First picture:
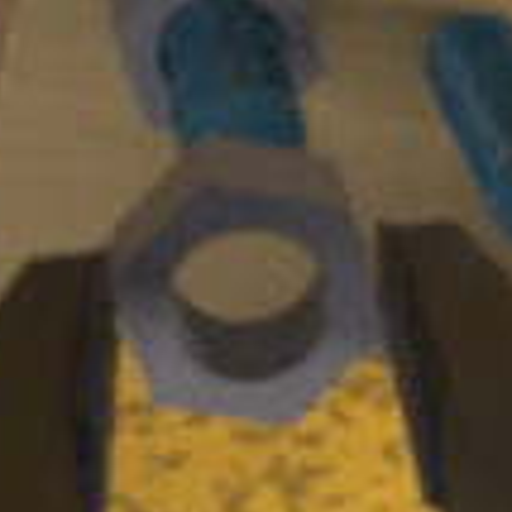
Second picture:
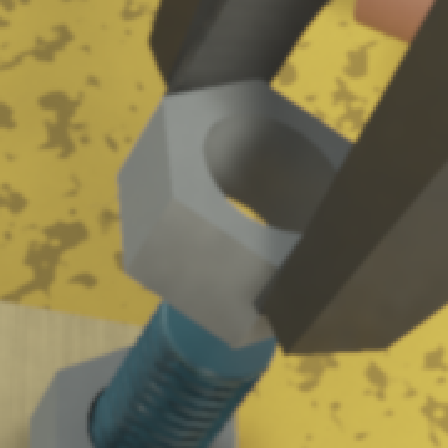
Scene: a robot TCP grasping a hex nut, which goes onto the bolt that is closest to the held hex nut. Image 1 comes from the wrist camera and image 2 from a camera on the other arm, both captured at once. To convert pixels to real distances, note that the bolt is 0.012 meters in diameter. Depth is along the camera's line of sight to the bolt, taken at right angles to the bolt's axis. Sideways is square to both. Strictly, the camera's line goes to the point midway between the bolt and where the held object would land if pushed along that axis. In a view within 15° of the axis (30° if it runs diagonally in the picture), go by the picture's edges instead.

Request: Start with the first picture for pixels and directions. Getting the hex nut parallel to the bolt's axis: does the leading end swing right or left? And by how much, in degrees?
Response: Left, 3 degrees
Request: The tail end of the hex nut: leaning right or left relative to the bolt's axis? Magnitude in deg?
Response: Left, 3 degrees
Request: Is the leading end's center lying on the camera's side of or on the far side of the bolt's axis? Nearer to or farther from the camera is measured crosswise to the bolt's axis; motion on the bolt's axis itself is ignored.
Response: Far side
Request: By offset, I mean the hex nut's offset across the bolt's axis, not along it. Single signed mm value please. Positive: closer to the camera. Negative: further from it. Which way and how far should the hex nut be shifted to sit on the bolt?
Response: 3.7
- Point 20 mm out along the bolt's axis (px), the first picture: [272, 264]
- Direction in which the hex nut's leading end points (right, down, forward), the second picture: [-0.39, 0.58, 0.71]
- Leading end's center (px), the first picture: [244, 250]
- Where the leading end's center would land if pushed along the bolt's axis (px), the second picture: [178, 315]
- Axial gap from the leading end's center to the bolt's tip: 10.8 mm
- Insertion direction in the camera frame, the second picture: [-0.32, 0.52, 0.79]
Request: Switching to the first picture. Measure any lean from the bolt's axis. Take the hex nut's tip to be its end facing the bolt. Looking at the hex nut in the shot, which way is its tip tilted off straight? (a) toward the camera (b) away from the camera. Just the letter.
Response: b
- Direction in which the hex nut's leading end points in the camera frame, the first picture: [-0.07, -0.27, 0.96]
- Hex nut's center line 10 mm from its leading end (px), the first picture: [248, 306]
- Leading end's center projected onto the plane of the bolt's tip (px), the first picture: [230, 187]
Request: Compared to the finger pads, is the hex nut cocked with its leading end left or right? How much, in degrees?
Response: 0 degrees
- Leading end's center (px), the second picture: [221, 249]
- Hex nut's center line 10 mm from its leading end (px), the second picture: [273, 174]
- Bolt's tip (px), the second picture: [221, 324]
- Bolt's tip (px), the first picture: [244, 146]
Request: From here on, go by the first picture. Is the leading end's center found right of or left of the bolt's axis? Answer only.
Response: Left
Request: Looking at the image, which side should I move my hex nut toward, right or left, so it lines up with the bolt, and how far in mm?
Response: Right, 1.9 mm
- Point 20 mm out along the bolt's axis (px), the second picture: [309, 198]
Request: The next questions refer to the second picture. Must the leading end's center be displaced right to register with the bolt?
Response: Yes
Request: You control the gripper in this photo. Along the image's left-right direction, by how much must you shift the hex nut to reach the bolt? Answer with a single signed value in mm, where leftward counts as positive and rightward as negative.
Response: -3.8 mm
